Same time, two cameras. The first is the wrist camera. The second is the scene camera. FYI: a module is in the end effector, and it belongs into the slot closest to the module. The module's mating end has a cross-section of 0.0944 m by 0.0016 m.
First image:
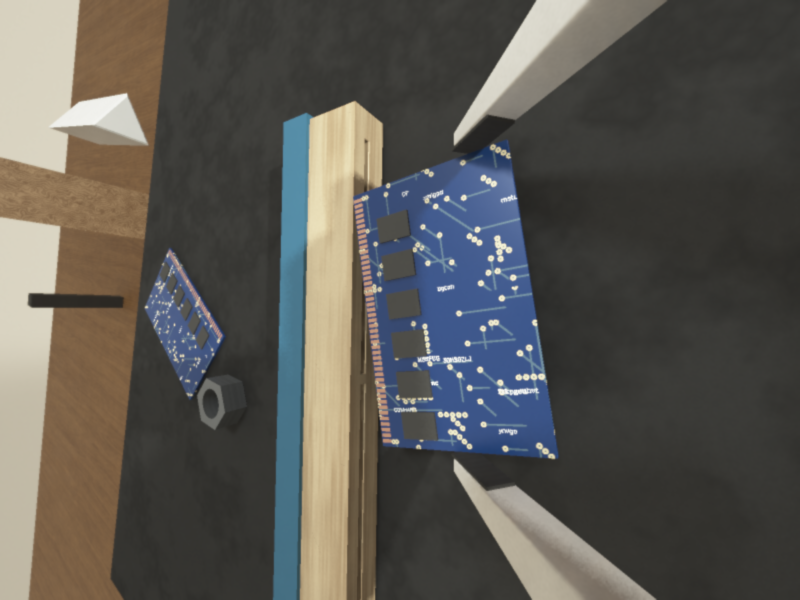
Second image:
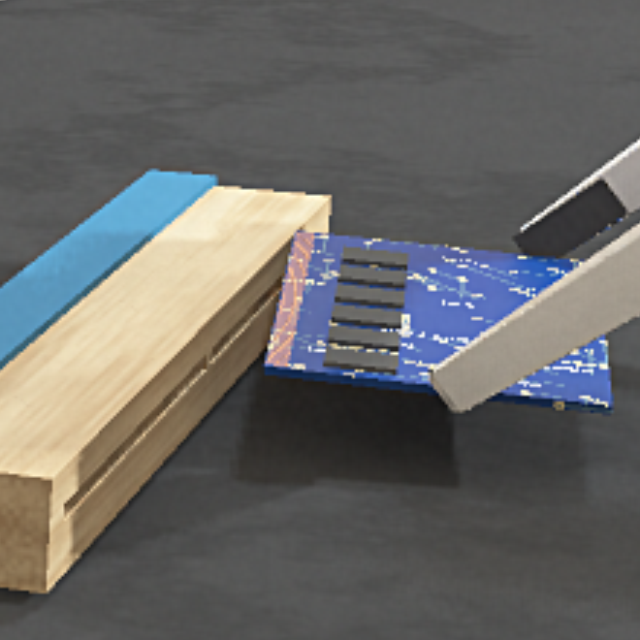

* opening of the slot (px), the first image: (365, 256)
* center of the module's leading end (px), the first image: (368, 317)
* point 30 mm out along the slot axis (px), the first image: (431, 250)
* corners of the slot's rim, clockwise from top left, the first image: (365, 142), (368, 145), (365, 369), (361, 370)
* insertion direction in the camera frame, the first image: [-0.85, 0.00, 0.53]
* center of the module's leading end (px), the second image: (280, 297)
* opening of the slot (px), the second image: (267, 297)
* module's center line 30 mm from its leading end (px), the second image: (443, 315)
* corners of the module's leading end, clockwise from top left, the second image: (294, 233), (293, 241), (263, 370), (264, 361)
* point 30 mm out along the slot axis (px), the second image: (422, 312)
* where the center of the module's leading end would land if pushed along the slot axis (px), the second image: (242, 293)
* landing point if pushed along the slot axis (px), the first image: (353, 317)
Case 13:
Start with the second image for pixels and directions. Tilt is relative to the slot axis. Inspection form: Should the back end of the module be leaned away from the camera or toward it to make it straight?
The back end should be leaned 9° toward the camera.
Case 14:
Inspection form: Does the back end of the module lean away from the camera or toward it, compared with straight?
The back end leans 9° away from the camera.
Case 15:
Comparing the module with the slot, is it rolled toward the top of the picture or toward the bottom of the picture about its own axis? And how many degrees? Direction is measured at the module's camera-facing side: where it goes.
down, 1°
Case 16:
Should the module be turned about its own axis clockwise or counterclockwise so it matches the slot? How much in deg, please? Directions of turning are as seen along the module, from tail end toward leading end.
clockwise, 1°
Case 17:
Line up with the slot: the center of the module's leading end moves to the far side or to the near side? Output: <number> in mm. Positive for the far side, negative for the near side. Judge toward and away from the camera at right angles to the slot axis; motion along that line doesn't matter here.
25.6
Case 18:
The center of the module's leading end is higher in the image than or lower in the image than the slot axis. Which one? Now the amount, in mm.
higher, 0.2 mm
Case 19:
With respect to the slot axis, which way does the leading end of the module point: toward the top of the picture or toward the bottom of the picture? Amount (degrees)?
0°
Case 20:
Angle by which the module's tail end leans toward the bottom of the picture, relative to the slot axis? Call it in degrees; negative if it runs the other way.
0
